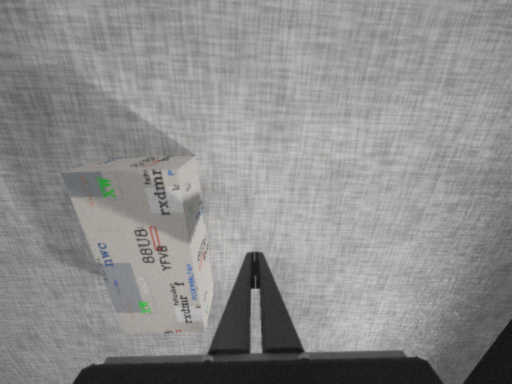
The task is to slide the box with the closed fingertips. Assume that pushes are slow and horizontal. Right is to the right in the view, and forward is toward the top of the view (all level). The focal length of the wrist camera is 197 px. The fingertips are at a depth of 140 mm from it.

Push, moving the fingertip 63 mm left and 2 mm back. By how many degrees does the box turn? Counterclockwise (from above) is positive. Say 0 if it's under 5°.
0
